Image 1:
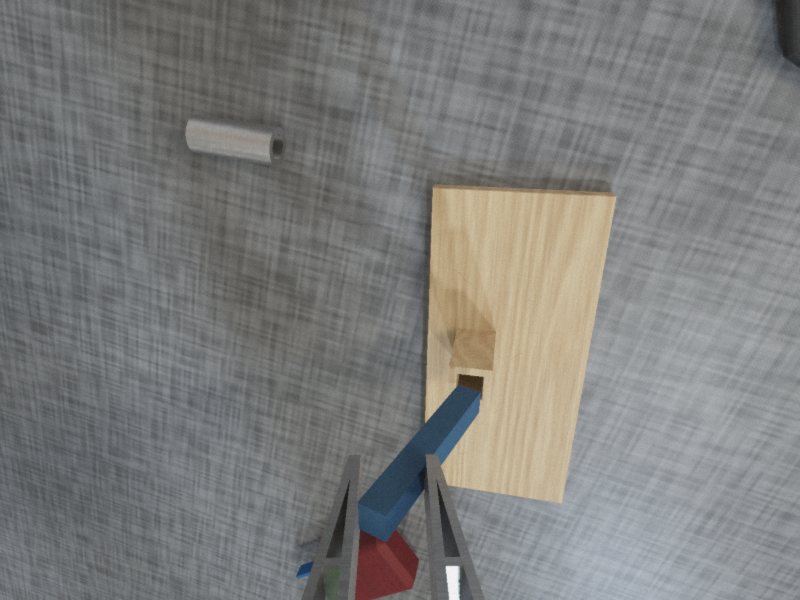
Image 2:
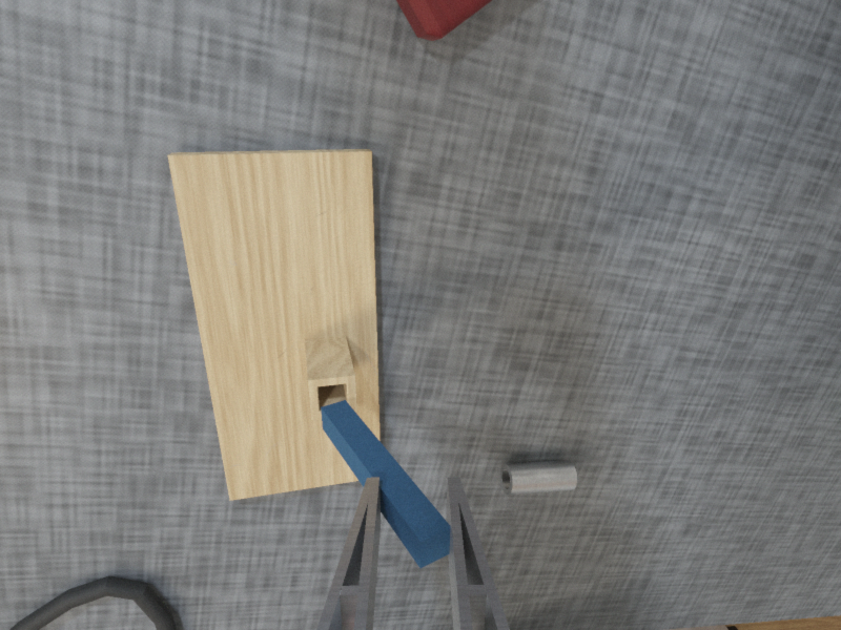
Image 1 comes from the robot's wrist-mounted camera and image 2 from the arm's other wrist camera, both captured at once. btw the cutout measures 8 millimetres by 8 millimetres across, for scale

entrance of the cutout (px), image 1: (469, 387)
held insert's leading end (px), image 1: (468, 398)
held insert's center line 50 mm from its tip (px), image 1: (375, 517)
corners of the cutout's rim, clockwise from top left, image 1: (456, 374), (483, 377), (481, 400), (455, 396)
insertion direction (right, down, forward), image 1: [0.21, -0.38, 0.90]
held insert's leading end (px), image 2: (334, 414)
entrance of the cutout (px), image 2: (333, 397)
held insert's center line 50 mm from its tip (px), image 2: (432, 543)
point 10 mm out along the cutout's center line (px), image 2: (336, 418)
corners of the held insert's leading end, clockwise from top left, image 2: (320, 407), (345, 399), (346, 421), (322, 429)
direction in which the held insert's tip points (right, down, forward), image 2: [-0.51, -0.36, 0.78]
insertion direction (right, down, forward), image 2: [-0.23, -0.39, 0.89]
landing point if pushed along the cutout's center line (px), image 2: (331, 400)
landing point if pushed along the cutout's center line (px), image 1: (470, 385)

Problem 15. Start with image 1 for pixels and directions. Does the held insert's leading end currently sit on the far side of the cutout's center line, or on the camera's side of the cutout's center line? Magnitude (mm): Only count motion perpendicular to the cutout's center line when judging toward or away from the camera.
camera's side, 1 mm

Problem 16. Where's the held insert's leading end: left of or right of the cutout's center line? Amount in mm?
0 mm

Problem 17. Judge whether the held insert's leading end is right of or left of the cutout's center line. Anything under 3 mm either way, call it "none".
none

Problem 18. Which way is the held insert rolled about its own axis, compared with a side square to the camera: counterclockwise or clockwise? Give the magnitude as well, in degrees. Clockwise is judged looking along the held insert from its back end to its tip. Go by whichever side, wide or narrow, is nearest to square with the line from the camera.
counterclockwise, 27°

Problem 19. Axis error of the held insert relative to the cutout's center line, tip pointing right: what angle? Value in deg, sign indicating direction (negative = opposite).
18

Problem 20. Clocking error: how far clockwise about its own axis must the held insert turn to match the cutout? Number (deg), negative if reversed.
0

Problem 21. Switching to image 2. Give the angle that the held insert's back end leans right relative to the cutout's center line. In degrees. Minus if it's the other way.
18

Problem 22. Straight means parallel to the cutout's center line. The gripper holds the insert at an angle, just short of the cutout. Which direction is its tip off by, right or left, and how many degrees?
Left, 18 degrees

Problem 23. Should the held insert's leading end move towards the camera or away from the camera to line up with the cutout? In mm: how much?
towards, 1 mm
